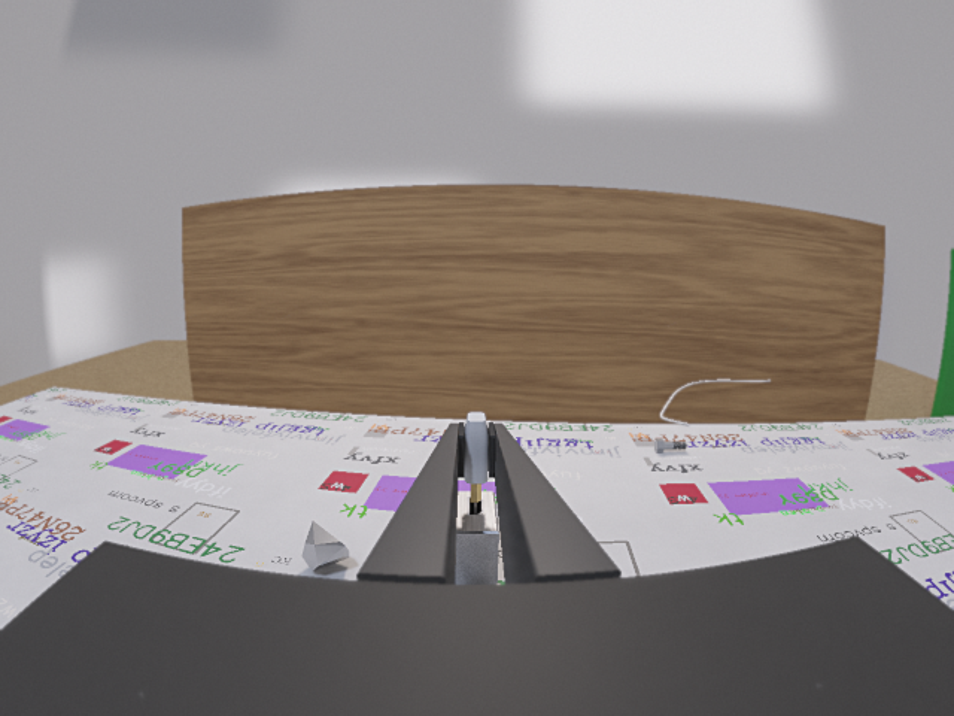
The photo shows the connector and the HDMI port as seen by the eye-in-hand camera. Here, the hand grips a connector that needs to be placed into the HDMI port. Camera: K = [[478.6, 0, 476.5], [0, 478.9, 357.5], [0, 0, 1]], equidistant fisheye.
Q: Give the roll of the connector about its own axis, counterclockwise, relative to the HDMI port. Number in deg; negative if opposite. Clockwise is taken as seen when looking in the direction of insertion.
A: 0
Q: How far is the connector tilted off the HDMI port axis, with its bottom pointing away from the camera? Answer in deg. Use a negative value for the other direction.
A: 0
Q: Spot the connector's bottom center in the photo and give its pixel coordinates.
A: (475, 494)
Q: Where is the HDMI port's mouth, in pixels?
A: (475, 505)
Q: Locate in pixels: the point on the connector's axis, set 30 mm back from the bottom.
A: (476, 428)
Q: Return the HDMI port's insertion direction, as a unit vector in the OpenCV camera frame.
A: [-0.01, 0.98, 0.20]
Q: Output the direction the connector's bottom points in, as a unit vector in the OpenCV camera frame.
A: [-0.01, 0.98, 0.20]
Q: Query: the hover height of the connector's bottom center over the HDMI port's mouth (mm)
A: 5.5 mm
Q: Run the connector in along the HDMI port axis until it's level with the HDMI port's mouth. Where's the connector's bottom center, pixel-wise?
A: (475, 506)
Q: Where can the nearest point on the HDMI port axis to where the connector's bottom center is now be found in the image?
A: (475, 494)
